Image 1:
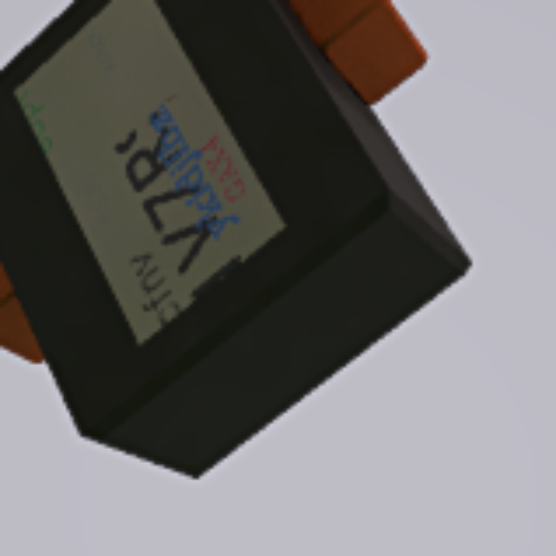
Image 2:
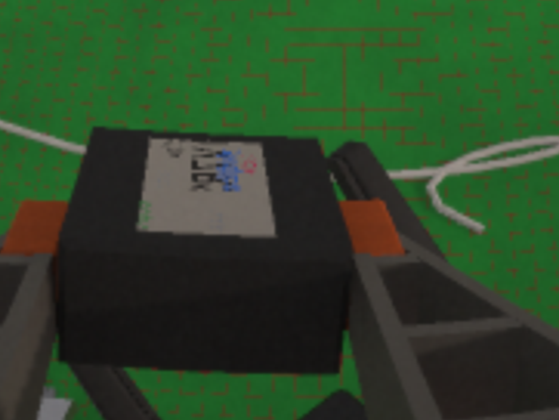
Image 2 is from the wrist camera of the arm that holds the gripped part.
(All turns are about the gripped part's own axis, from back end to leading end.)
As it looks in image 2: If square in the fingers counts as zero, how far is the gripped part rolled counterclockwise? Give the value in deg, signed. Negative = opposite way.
-3
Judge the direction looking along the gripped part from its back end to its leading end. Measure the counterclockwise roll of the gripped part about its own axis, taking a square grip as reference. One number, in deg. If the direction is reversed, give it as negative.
-3
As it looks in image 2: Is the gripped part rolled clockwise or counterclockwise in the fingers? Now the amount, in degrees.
Clockwise, 3 degrees
